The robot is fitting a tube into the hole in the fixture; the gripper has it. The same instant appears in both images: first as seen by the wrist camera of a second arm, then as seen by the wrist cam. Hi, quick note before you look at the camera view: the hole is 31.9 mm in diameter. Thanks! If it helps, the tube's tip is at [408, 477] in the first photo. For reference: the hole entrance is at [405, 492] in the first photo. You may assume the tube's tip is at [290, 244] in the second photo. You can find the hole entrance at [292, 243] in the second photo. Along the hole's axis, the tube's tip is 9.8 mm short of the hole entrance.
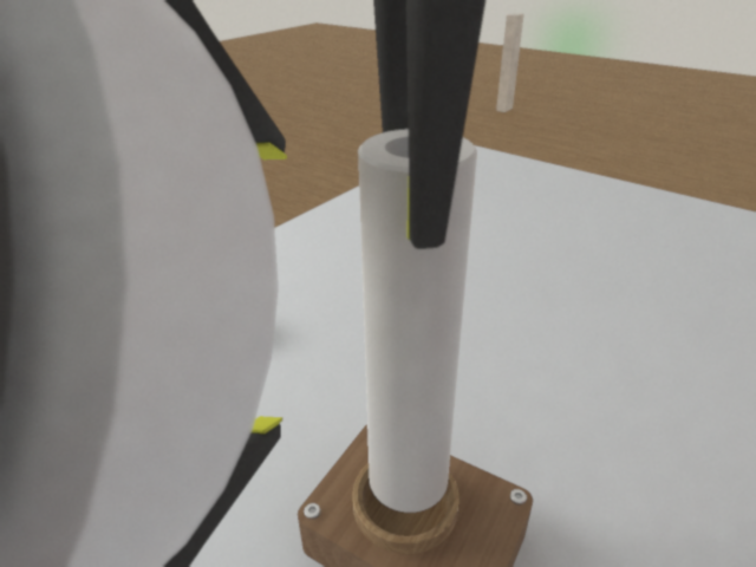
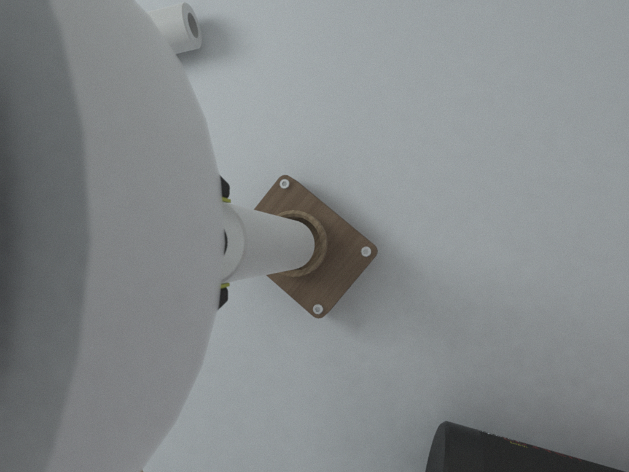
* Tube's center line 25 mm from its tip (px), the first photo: [409, 428]
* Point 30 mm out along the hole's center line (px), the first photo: [406, 437]
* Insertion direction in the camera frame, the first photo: [0.01, 0.83, 0.56]
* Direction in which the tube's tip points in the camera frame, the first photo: [0.01, 0.83, 0.55]
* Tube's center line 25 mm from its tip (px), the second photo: [279, 244]
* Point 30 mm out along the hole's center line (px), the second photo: [280, 243]
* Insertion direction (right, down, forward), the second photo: [0.18, 0.01, 0.98]
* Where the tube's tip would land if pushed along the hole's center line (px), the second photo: [294, 244]
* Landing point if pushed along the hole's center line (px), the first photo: [407, 493]
